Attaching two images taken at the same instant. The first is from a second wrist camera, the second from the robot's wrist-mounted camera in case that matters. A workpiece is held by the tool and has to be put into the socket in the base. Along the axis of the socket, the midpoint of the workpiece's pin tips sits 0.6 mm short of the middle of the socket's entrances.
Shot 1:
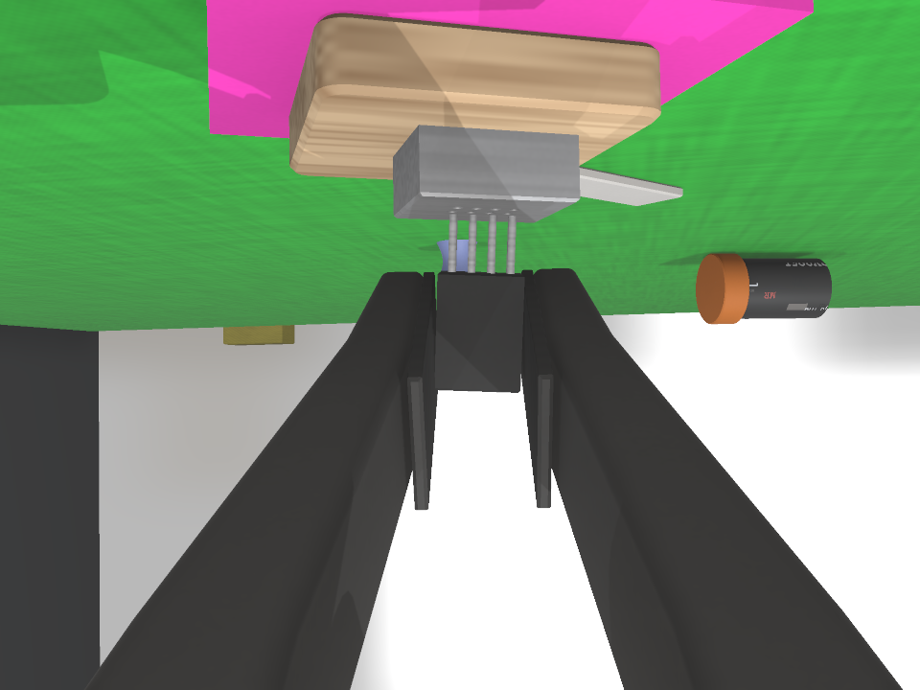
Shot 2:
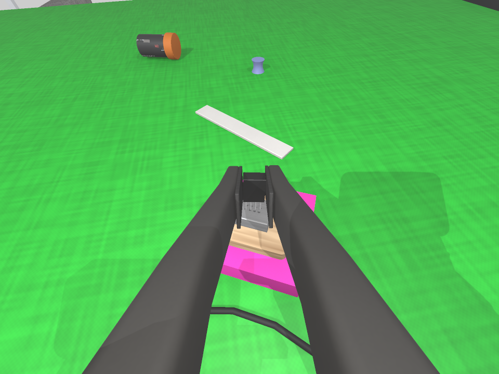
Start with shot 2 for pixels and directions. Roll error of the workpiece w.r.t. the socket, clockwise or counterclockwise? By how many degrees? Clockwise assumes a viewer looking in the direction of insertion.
Counterclockwise, 17°
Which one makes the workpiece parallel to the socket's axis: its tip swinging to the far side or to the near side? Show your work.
Tip at (253, 207)
20 mm back along its center line: (254, 180)
If it were straight, that would be at (252, 184)
The difference has a component of 4.7 px to the far side
At about 1.55 px/mm, that's 4.7 / 1.55 = 3.0 mm
Its back end leans asin(3.0 / 20) = 9° that way, so its tip points to the near side
Answer: Far side
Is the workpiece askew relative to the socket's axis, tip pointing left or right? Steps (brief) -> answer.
Tip at (253, 207)
20 mm back along its center line: (254, 180)
If it were straight, that would be at (252, 184)
The difference has a component of 2.2 px right
At about 2.04 px/mm, that's 2.2 / 2.04 = 1.1 mm
Its back end leans asin(1.1 / 20) = 3° that way, so its tip points left
Answer: Left
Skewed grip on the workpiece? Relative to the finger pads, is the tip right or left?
Left
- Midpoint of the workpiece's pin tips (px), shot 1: (482, 215)
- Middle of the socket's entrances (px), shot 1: (483, 210)
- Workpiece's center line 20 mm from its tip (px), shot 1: (478, 367)
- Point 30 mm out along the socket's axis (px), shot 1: (487, 441)
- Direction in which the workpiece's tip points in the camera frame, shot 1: [0.03, -0.99, -0.12]
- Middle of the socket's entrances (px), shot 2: (252, 208)
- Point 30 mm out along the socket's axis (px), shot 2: (251, 171)
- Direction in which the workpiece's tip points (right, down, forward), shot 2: [-0.02, 0.75, 0.66]
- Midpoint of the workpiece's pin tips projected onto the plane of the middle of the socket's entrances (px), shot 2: (253, 208)
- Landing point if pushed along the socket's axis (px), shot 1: (482, 210)
